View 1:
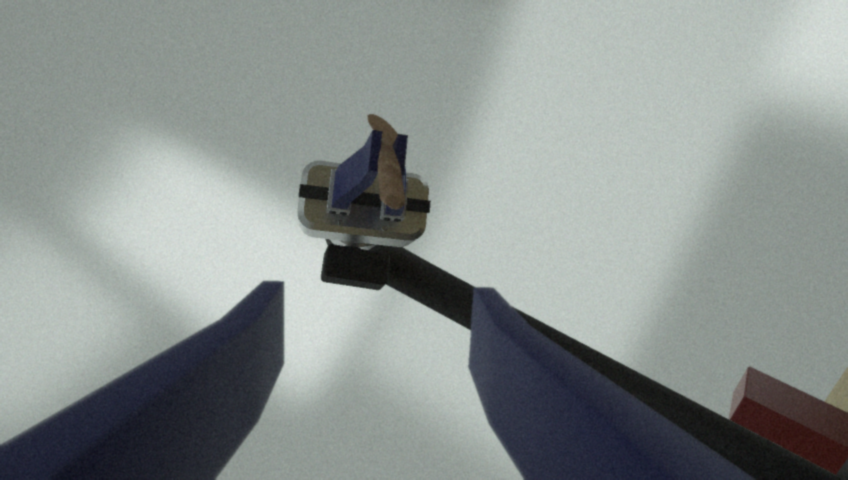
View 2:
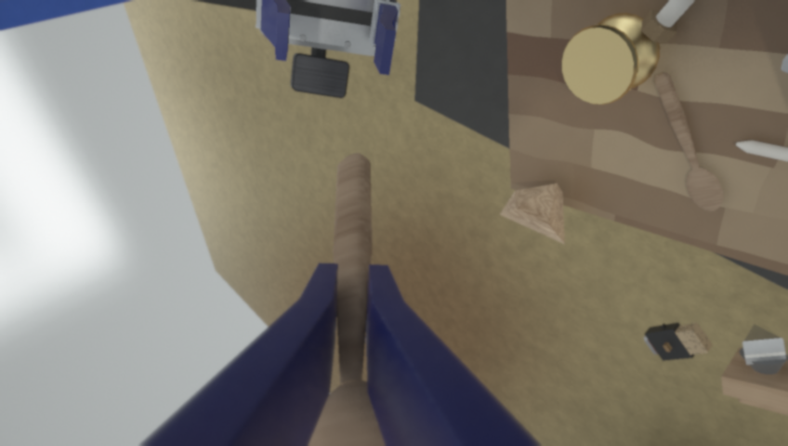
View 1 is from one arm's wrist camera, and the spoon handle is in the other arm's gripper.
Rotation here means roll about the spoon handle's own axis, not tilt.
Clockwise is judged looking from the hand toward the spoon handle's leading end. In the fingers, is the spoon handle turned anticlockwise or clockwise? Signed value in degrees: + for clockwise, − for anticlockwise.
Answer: -30
